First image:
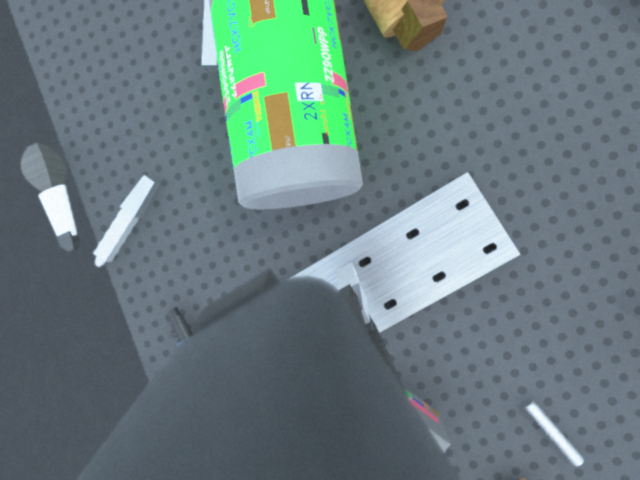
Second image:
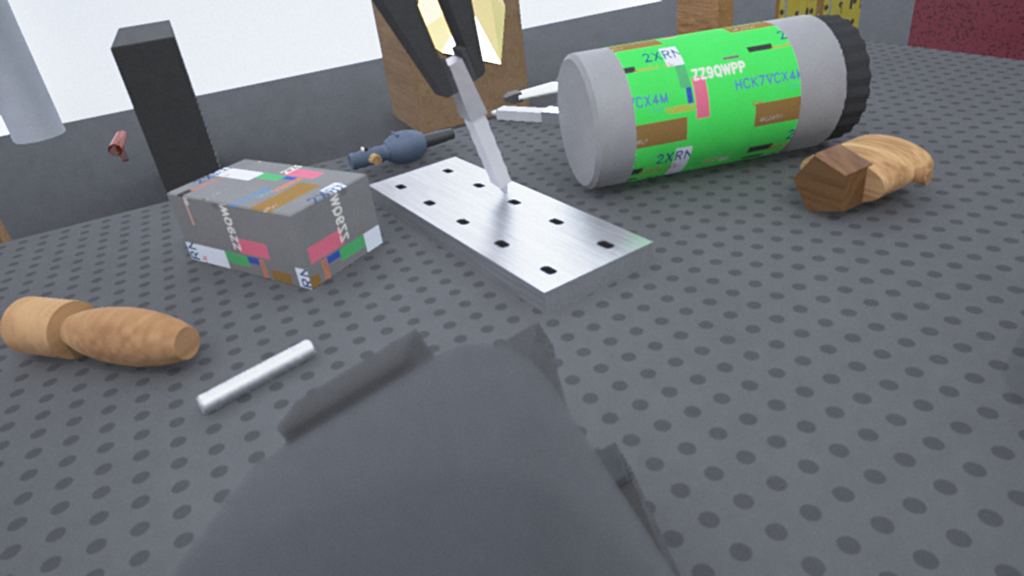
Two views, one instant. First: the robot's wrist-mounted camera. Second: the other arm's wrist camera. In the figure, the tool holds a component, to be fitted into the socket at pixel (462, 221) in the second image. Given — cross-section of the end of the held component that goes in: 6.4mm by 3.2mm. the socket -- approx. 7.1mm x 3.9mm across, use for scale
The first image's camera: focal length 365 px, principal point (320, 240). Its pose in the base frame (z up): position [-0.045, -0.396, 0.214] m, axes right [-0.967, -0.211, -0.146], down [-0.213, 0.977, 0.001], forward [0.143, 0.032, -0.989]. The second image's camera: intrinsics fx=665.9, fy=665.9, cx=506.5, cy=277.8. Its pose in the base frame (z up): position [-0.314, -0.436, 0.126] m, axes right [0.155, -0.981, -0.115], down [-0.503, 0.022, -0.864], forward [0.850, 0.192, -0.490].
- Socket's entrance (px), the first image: (390, 304)
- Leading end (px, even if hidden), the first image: (345, 267)
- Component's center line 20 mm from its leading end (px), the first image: (348, 279)
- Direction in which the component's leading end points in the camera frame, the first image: [0.00, -0.23, 0.97]
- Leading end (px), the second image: (505, 193)
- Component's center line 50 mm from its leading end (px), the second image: (465, 95)
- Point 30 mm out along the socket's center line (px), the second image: (452, 154)
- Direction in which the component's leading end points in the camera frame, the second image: [0.33, 0.73, 0.59]
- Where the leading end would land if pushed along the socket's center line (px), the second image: (505, 193)
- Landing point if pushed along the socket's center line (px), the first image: (345, 267)
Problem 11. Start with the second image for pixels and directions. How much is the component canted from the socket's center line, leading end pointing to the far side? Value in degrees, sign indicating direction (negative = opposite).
8
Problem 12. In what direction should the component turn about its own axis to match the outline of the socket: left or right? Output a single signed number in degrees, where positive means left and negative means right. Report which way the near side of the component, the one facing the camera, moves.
-6
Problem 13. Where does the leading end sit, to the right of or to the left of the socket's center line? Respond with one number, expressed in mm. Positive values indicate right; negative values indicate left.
20.5
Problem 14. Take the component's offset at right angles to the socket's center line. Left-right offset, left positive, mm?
-20.5 mm
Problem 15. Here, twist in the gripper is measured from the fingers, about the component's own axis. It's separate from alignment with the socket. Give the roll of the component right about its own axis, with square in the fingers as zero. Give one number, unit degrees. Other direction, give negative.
-6
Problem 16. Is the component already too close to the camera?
No
